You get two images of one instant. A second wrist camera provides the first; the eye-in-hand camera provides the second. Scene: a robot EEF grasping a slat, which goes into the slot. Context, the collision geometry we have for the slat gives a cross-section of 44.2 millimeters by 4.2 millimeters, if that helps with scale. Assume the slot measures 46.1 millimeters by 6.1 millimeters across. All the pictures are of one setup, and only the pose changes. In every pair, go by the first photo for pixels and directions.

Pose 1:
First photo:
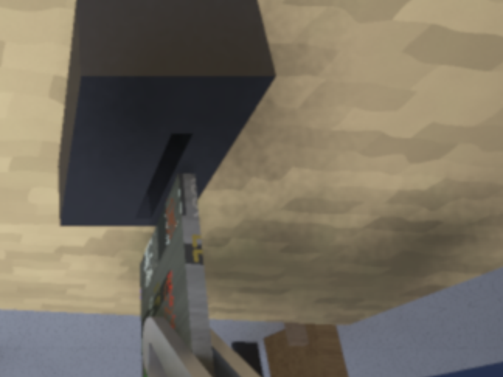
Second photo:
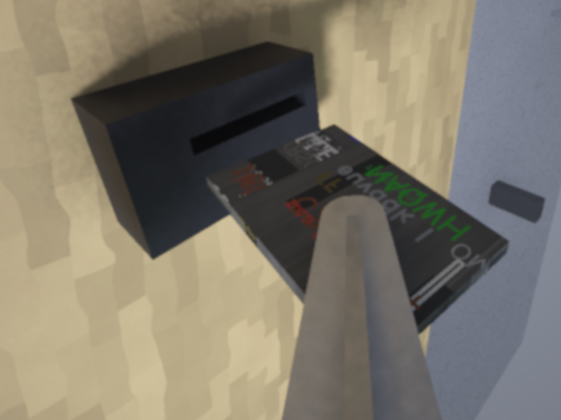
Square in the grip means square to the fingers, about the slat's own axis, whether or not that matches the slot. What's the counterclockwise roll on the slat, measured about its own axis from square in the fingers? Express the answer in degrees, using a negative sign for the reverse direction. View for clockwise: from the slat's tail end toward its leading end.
0
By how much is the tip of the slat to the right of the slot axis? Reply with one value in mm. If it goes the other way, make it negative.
-0.5
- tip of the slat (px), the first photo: [163, 225]
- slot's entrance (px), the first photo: [159, 181]
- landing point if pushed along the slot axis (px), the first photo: [156, 170]
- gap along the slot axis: 19.8 mm

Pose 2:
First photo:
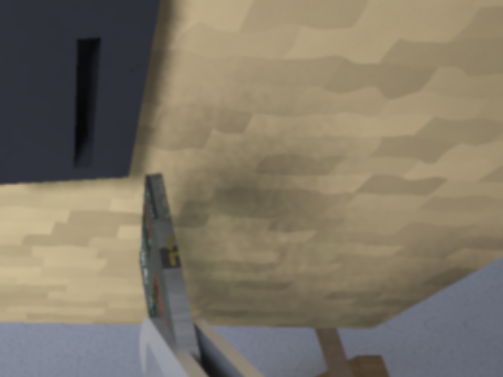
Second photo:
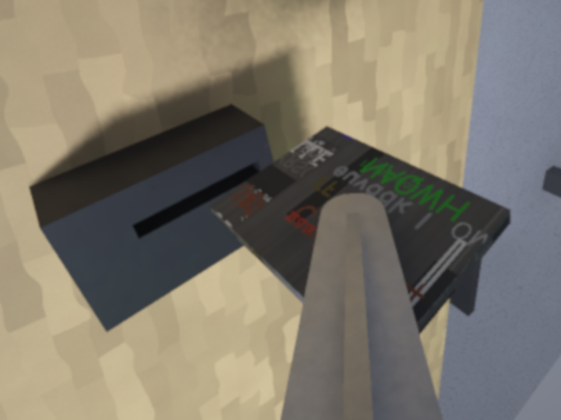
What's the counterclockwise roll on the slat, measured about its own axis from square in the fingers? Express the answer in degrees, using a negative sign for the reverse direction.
11
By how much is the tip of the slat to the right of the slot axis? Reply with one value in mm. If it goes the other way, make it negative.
14.0
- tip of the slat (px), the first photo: [148, 222]
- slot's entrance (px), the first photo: [85, 112]
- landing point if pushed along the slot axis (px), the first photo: [137, 150]
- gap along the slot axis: 29.0 mm

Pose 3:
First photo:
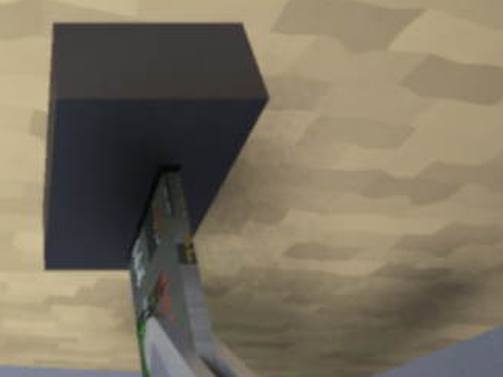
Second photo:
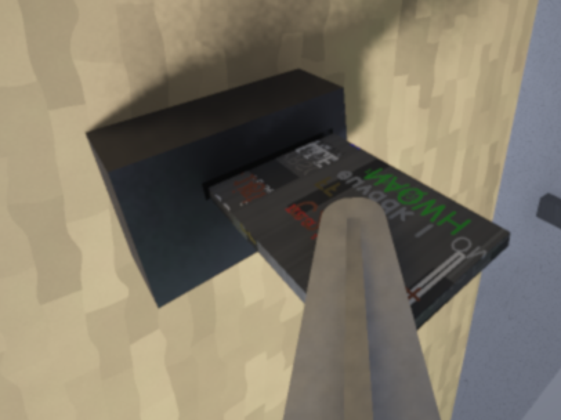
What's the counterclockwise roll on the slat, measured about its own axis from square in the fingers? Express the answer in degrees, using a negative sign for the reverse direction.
0
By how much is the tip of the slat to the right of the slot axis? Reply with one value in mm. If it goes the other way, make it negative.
0.0
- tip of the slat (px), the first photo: [150, 225]
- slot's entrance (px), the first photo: [149, 219]
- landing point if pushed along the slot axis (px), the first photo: [149, 219]
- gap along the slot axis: 2.0 mm
